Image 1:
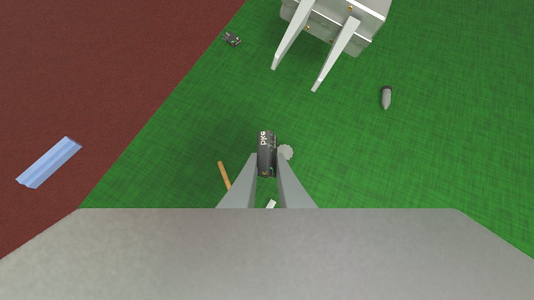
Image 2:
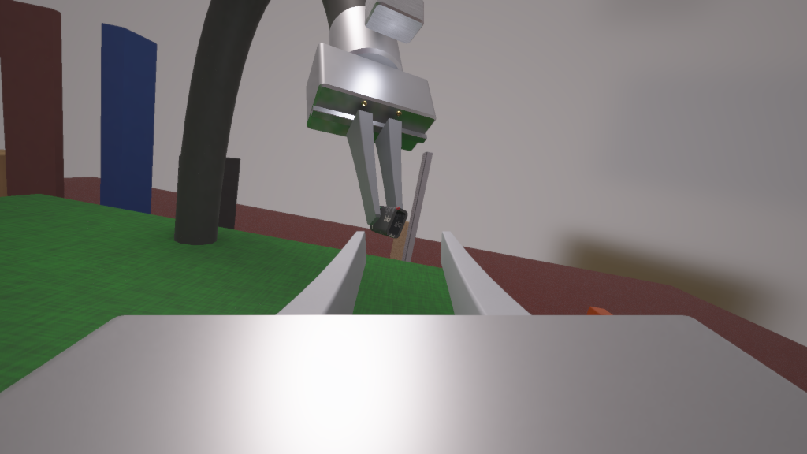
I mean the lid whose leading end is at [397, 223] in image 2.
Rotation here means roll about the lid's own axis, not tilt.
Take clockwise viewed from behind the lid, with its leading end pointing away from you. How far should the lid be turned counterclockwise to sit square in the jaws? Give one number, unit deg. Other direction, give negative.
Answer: -17
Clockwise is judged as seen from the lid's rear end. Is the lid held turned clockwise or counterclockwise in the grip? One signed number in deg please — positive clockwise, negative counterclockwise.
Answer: -17
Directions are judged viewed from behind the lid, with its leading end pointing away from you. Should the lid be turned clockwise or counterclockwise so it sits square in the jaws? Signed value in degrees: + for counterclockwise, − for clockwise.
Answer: -17
